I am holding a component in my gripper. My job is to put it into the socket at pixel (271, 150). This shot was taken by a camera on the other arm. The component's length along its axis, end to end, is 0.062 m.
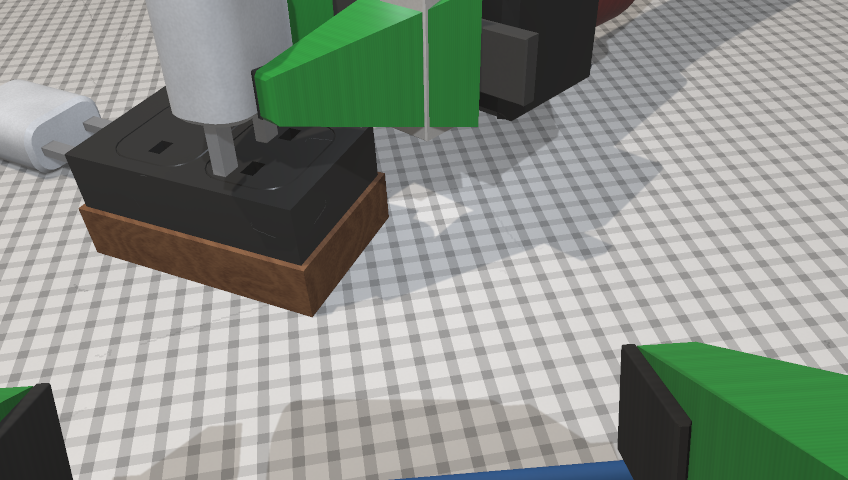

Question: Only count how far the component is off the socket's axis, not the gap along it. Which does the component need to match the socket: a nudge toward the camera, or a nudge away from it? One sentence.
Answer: It needs a nudge away from the camera.

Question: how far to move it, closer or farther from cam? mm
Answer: farther, 17 mm

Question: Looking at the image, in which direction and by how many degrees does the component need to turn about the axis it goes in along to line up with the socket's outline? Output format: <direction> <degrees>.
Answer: clockwise 2

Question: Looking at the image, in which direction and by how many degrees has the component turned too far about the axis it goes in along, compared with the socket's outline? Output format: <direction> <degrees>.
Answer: counterclockwise 2

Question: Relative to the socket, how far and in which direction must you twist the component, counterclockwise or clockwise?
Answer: Twist it 2° clockwise.

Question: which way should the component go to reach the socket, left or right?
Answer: right

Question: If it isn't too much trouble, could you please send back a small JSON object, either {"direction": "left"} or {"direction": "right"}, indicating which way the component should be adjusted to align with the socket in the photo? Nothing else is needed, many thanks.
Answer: {"direction": "right"}

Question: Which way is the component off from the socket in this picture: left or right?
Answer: left

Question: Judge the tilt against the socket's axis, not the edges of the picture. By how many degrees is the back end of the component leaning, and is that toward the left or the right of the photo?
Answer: 2°, toward the right.

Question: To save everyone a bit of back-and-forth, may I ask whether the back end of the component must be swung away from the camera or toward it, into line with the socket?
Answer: Toward

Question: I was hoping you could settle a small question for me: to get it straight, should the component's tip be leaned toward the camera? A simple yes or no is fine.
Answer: No

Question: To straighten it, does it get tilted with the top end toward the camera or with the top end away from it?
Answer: Top toward

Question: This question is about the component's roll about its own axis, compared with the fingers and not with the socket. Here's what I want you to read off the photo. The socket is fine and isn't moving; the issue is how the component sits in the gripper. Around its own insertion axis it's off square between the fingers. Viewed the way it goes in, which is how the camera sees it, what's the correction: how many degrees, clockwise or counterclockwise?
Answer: 20 degrees clockwise
